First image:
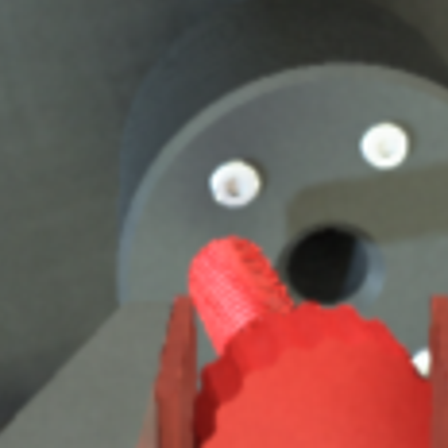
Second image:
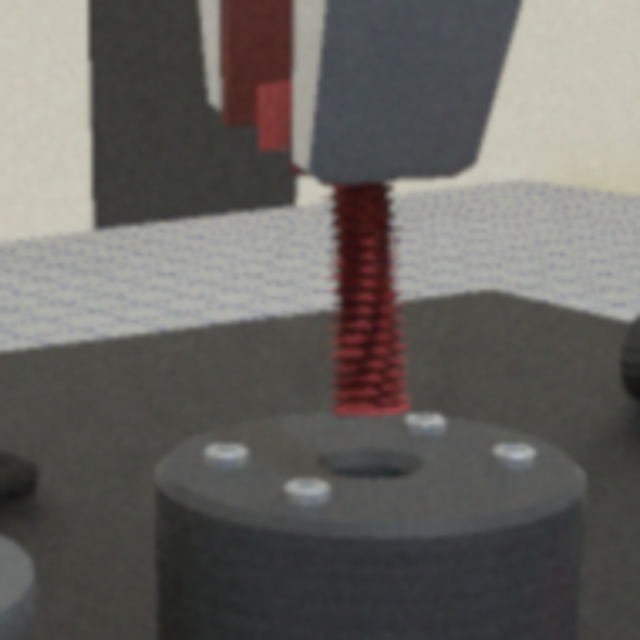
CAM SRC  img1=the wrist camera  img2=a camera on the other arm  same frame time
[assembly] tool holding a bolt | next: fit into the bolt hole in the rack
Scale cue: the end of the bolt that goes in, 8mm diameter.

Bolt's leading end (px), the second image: (370, 412)
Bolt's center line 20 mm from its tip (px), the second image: (361, 206)
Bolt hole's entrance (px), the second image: (370, 463)
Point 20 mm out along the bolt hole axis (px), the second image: (374, 276)
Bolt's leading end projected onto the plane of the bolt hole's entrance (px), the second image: (368, 496)
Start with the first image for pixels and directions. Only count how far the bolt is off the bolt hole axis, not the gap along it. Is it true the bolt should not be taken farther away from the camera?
No
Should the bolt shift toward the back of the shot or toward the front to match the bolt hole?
Toward the back
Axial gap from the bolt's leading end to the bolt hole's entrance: 8.7 mm
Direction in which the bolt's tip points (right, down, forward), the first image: [-0.29, -0.22, 0.93]
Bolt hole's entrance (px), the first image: (330, 273)
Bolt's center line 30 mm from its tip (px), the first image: (317, 442)
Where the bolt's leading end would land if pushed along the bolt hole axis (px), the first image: (221, 236)
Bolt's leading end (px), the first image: (227, 274)
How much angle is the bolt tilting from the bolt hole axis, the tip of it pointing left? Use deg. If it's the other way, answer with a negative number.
9
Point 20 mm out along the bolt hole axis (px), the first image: (361, 371)
